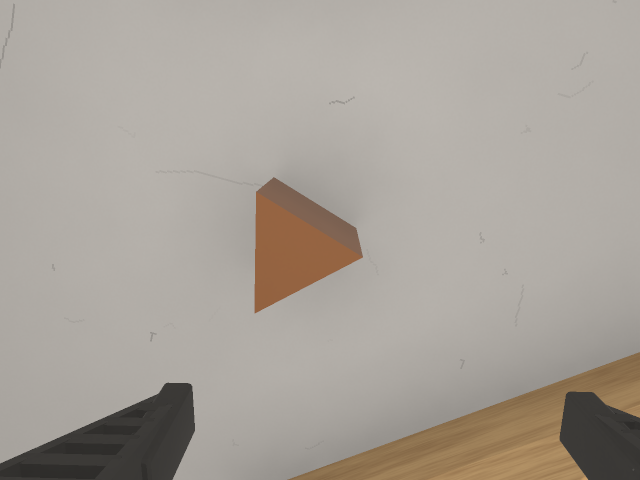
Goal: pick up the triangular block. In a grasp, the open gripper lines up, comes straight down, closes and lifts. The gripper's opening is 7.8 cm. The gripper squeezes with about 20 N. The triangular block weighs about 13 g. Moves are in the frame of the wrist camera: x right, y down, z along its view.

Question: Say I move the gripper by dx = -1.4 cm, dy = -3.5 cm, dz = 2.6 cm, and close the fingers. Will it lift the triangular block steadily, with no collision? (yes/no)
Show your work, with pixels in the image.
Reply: Open fingertips: (168, 244) and (457, 248)
Their height above the table: 2.4 cm
Way in: clear.
The fingers overlap it by 1.0 cm from their tips.
Width at the pads: 2.6 cm
Once gripped, the pads press on it head-on.
Weight: about 13 g
Center of mass: (296, 239), 0.4 cm horizontally from the middle of where it's gripped
The pads can hold that.
Answer: yes

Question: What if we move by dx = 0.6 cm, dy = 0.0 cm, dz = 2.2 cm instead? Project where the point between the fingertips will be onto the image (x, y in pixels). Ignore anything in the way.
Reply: (388, 380)

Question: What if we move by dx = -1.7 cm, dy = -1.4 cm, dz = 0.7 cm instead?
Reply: (295, 336)
